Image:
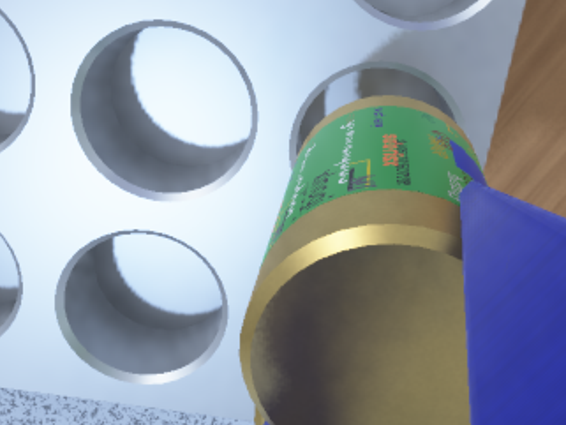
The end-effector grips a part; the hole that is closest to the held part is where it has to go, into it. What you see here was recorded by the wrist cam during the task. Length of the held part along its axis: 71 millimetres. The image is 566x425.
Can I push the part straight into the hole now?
Not yet. Tilt the part's tail end 6° to the right and 4° nearer to the camera, pivoting on its leading end. Then slide it straight in.
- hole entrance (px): (379, 151)
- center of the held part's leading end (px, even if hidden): (386, 183)
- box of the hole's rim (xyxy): [296, 68, 460, 229]
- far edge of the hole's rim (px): (401, 225)
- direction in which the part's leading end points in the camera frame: [0.03, -0.37, 0.93]
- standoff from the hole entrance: 28.8 mm
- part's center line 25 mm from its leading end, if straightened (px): (397, 218)
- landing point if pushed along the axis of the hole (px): (377, 152)
